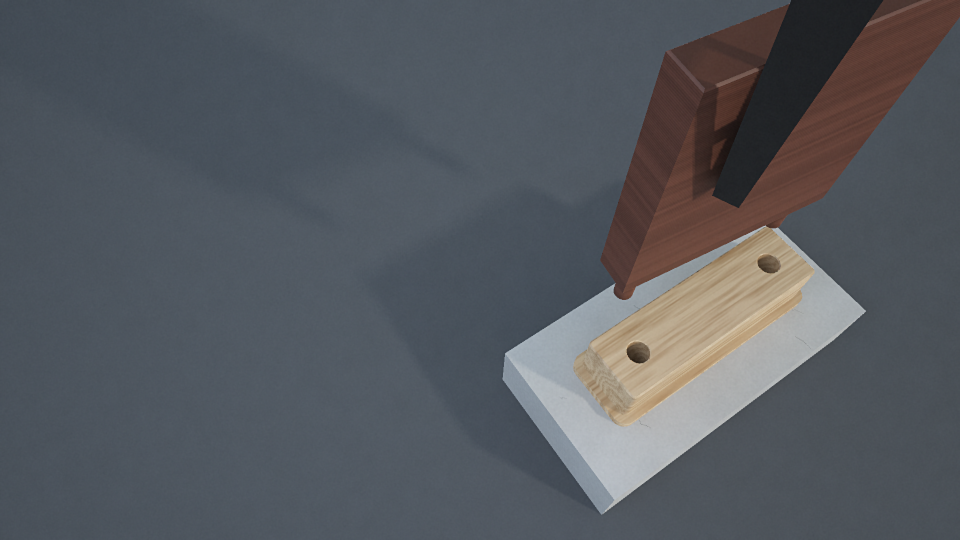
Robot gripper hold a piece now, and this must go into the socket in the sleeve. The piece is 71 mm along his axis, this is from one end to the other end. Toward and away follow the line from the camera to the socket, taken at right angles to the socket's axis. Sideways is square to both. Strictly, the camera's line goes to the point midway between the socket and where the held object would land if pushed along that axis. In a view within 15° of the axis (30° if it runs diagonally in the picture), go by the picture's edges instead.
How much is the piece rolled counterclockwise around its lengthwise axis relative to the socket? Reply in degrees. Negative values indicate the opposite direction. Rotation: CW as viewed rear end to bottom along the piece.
-7.1
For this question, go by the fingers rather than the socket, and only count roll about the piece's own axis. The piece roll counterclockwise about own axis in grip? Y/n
No
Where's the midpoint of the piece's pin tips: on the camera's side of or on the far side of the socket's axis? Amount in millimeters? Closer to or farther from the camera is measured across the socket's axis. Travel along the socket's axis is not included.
Far side, 5.5 mm
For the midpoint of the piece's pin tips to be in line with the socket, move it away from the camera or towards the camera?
Towards
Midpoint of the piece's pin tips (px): [698, 256]
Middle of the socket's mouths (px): [705, 305]
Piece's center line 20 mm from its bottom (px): [725, 208]
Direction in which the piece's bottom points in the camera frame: [-0.01, 0.49, 0.87]
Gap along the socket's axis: 8.9 mm
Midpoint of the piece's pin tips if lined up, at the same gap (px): [717, 288]
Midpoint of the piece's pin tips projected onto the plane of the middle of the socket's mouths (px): [688, 274]
